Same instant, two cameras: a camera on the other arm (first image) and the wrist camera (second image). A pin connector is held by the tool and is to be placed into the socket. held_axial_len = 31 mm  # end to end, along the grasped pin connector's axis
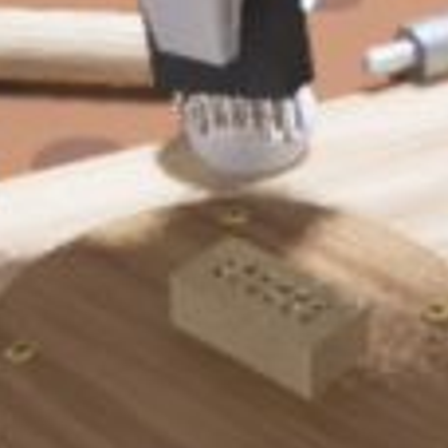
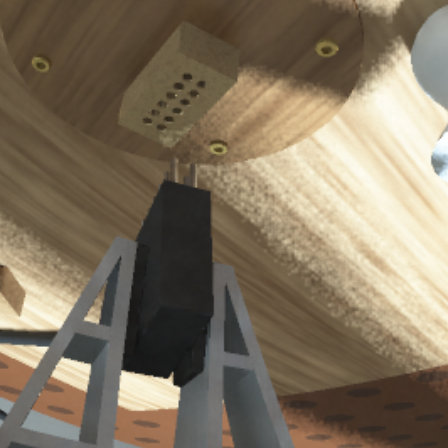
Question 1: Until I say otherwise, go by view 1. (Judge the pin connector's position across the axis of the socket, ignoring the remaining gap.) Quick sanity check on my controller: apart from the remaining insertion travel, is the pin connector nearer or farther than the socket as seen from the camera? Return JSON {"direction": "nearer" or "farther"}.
{"direction": "farther"}
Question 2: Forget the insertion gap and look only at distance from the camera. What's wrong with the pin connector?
Too far from the camera.
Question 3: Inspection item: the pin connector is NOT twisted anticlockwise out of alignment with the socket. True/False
False
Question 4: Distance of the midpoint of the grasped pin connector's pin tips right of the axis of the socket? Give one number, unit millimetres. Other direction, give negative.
-3
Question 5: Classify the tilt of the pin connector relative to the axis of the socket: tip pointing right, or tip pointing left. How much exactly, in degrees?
Right, 8 deg
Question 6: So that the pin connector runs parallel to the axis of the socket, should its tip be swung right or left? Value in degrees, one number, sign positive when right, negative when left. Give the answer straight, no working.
-8
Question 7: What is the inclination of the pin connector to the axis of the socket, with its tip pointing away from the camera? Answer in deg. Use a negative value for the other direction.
-7
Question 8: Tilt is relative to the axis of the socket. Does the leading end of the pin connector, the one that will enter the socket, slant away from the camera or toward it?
toward
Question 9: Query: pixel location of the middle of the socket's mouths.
[268, 288]
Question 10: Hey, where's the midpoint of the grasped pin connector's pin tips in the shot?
[242, 131]
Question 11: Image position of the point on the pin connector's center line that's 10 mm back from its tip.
[231, 65]
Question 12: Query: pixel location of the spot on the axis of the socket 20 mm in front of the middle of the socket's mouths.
[267, 172]
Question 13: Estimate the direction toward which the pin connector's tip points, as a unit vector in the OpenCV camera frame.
[0.13, 0.93, 0.35]
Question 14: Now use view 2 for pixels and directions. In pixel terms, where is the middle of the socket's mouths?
[173, 103]
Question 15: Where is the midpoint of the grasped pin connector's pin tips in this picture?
[168, 194]
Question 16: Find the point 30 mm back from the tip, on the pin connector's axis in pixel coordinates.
[163, 340]
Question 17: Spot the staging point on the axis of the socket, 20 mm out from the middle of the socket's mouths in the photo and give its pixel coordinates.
[160, 183]
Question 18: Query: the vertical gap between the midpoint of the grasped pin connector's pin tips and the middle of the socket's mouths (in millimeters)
25 mm
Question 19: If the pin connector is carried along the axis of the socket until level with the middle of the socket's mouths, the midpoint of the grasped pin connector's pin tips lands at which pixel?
[184, 92]
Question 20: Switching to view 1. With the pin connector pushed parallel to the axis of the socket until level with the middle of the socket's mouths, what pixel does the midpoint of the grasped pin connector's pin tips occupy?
[245, 277]
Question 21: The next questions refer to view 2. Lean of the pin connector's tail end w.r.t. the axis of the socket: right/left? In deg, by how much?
Right, 4 deg
